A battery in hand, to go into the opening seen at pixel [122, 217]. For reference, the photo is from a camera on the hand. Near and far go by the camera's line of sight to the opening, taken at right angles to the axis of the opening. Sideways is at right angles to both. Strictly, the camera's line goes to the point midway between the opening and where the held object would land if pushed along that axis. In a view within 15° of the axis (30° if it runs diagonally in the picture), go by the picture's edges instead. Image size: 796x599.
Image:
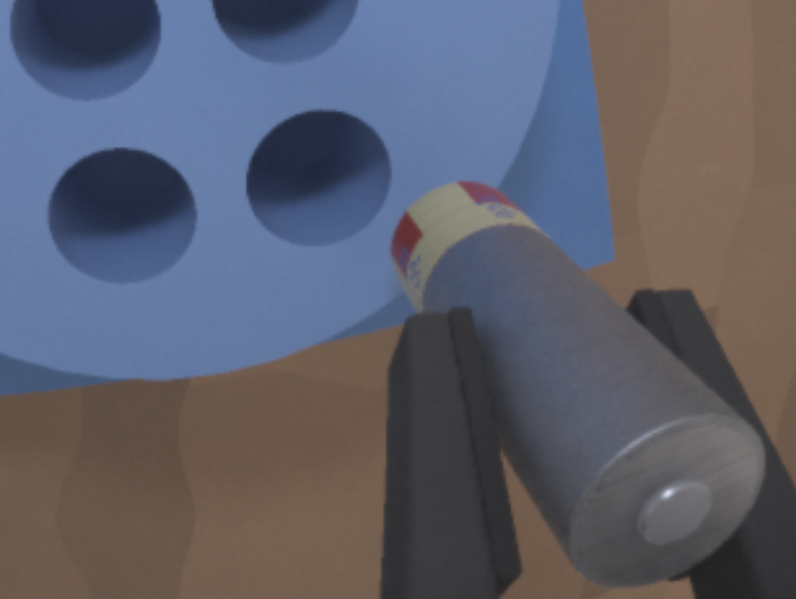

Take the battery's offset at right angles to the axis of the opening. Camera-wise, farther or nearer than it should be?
Farther
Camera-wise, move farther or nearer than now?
Nearer
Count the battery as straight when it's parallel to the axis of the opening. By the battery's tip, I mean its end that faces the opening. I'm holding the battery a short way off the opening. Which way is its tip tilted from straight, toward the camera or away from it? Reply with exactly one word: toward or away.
toward
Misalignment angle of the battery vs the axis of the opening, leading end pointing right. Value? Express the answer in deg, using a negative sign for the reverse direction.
1
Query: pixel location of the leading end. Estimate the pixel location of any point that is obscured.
[455, 242]
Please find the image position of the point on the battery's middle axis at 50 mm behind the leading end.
[603, 425]
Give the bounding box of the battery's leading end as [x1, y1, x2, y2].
[389, 180, 519, 301]
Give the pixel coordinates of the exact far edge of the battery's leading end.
[476, 294]
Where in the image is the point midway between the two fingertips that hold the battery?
[539, 327]
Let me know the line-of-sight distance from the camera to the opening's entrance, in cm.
15.2 cm
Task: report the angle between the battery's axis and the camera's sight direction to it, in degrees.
28°
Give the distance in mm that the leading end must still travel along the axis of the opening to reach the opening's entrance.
11.0 mm
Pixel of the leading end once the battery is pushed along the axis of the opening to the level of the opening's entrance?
[433, 218]
